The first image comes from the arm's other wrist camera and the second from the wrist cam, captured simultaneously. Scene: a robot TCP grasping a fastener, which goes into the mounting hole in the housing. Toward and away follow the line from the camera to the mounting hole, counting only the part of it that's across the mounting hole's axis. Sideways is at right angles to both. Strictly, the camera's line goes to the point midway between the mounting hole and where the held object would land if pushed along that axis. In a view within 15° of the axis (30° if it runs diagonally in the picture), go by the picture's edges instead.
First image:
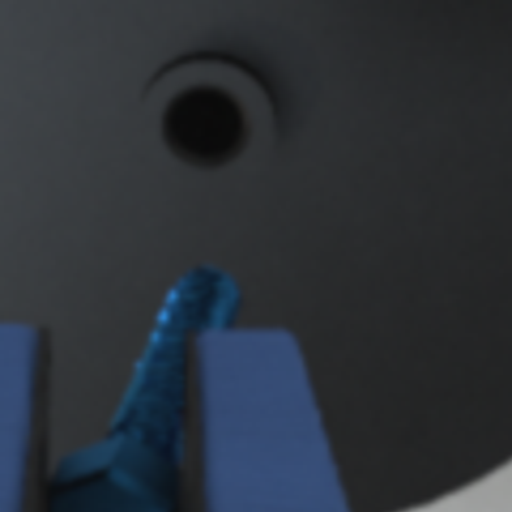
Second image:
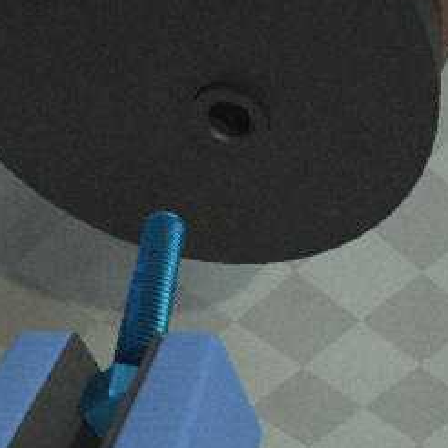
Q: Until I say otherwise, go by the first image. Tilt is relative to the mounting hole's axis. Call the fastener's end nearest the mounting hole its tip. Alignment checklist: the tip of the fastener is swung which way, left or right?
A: right
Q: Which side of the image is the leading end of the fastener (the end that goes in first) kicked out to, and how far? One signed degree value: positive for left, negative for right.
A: -6°
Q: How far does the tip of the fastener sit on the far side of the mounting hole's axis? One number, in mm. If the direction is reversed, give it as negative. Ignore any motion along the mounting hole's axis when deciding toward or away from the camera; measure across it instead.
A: 2.5
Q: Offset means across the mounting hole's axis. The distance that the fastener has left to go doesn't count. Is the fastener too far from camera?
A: Yes
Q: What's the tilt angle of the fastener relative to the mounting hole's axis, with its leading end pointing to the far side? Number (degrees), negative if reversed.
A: -1
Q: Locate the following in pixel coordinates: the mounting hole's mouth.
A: (206, 126)
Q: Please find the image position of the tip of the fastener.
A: (208, 295)
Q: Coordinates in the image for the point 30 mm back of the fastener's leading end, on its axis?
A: (136, 467)
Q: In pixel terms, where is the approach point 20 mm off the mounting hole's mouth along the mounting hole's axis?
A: (192, 203)
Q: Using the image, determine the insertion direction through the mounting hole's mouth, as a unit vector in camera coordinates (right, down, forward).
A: [0.13, -0.43, 0.90]
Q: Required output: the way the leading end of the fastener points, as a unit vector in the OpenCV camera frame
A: [0.24, -0.42, 0.88]
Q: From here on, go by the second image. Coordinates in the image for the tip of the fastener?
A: (166, 225)
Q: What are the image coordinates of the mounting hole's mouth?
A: (228, 122)
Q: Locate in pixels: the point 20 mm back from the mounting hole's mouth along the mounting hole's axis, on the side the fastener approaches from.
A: (206, 186)
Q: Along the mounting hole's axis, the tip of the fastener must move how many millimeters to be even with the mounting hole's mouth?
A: 33.5 mm
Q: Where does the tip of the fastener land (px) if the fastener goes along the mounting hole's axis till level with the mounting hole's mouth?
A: (210, 110)
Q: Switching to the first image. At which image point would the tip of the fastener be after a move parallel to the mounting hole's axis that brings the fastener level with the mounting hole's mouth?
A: (229, 153)
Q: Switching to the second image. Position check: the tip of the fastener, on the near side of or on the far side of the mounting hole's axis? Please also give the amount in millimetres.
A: Near side, 1.0 mm
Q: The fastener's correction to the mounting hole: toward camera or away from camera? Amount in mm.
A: Away from camera, 1.0 mm.
